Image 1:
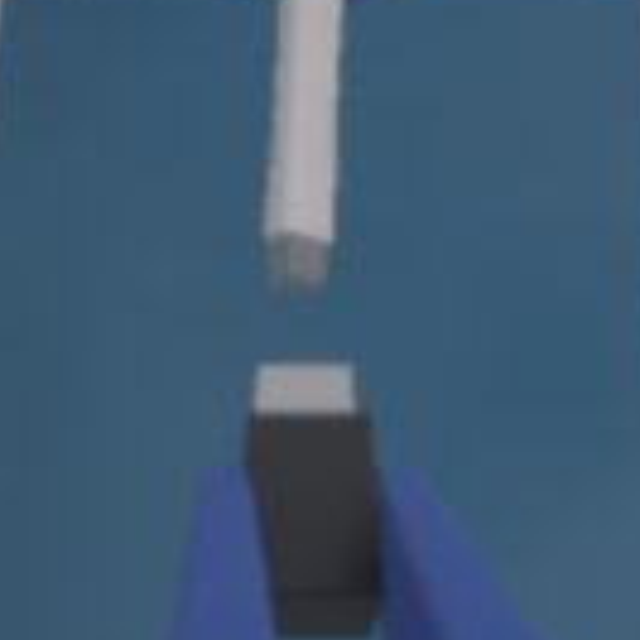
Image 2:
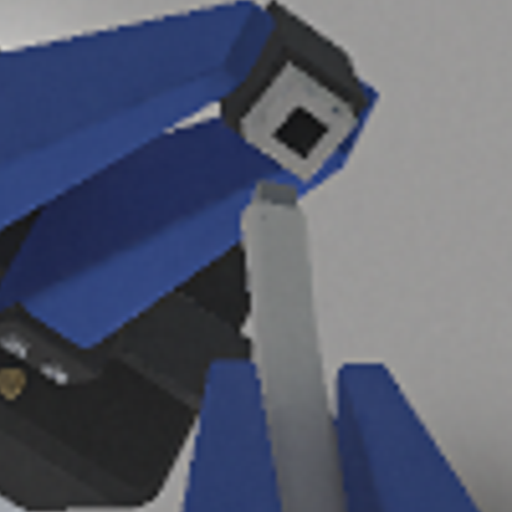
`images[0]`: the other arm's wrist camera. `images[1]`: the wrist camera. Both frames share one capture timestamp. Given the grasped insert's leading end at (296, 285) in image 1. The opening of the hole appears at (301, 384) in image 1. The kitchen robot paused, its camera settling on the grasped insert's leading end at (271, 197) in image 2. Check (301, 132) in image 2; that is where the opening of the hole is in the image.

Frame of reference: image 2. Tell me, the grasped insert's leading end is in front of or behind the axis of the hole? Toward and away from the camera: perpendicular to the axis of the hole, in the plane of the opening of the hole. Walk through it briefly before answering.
Image 2: leading end at (271, 197), hole at (301, 132)
Image 1: leading end at (296, 285), hole at (301, 384)
Let g be the gap along the axis, d the offset away from image 2's camera, and s the offset to the right in image 2
s ≈ -4.9 mm
In image 2 it looks 5.8 mm out along the axis: 0.37 g + 0.93 d + 0.03 s = 5.8
In image 1 it looks 9.8 mm out along the axis: 0.89 g + 0.24 d - 0.39 s = 9.8
Solving: g = 8.0 mm, d = 3.2 mm
So: behind

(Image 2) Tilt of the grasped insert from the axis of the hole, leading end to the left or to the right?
right

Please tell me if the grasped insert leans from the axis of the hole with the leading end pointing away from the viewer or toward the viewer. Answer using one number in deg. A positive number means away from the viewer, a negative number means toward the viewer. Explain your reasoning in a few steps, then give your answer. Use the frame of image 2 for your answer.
If it were straight, the grasped insert would be seen about 24° from end-on
It's seen about 34° from end-on
Its back end leans 34 - 24 = 10° away from the viewer, so its leading end points toward the viewer
So: -10
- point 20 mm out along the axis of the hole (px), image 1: (291, 215)
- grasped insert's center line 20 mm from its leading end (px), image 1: (305, 105)
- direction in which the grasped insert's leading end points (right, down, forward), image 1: [-0.09, 0.90, -0.42]
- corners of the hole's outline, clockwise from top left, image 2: (297, 104), (330, 127), (304, 159), (271, 136)
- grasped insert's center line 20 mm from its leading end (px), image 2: (283, 310)
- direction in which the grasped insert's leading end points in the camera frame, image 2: [0.00, -0.46, 0.89]
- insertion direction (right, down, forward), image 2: [-0.03, -0.29, 0.96]
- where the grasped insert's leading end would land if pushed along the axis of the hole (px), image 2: (265, 168)
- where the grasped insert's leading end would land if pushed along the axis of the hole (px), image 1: (300, 356)

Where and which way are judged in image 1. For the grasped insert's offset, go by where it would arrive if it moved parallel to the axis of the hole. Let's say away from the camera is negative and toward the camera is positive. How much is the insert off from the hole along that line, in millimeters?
+5.8 mm
